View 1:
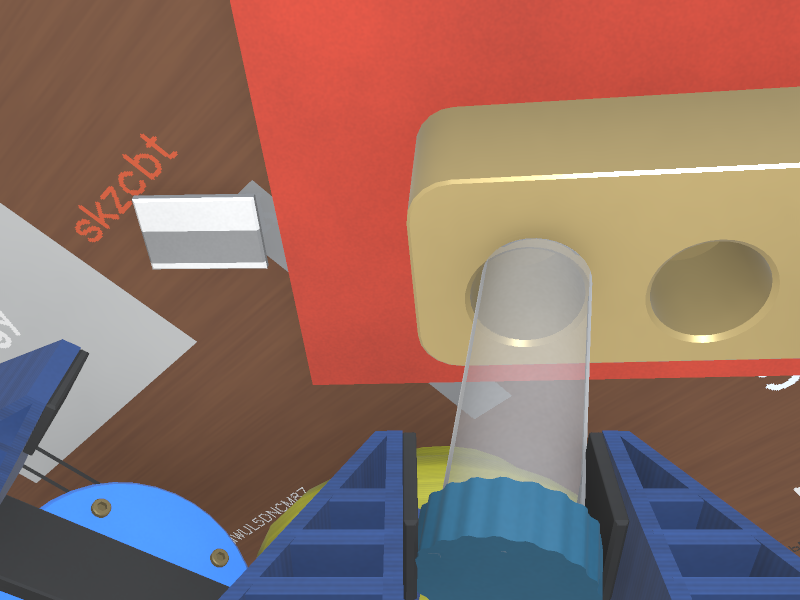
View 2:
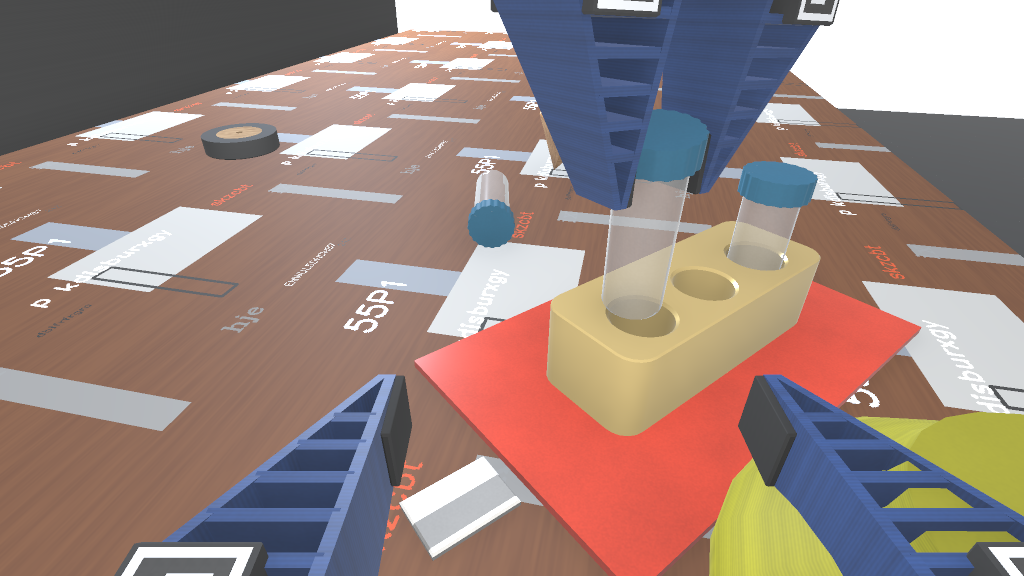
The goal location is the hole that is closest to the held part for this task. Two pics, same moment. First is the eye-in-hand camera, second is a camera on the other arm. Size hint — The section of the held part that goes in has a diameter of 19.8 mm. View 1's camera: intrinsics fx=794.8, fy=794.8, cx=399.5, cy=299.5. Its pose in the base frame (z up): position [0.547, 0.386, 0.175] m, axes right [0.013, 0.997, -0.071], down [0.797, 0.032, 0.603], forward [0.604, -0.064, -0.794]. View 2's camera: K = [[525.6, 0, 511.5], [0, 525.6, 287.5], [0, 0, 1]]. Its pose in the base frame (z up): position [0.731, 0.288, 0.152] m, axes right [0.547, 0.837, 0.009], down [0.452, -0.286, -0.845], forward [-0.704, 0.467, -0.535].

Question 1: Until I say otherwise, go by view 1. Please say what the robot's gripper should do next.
Swing the held part's rear end 8.2° right and 5.2° closer to the camera, pivoting on its tip. Move the held part 2.1 mm left and 6.1 mm farther from the camera. Then push it straight in.
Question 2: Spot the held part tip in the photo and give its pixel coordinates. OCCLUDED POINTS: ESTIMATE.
(536, 277)
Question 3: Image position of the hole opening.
(527, 299)
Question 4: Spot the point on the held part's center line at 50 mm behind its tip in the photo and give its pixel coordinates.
(510, 517)
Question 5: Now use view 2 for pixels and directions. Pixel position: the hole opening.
(642, 315)
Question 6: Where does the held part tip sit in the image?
(631, 300)
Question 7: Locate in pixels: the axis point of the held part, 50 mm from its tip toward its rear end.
(653, 164)
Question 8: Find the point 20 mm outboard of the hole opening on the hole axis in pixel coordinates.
(651, 261)
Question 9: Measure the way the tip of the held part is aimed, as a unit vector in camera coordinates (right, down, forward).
[0.03, 0.75, 0.66]
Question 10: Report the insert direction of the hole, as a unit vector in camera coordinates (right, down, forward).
[-0.01, 0.84, 0.53]
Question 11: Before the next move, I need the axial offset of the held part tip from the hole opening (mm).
1.6 mm
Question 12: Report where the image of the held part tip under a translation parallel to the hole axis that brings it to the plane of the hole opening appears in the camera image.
(630, 304)
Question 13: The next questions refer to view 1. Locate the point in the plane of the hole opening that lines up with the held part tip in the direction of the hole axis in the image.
(536, 272)
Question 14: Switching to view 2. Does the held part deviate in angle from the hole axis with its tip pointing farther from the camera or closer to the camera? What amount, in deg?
Farther, 9.7°
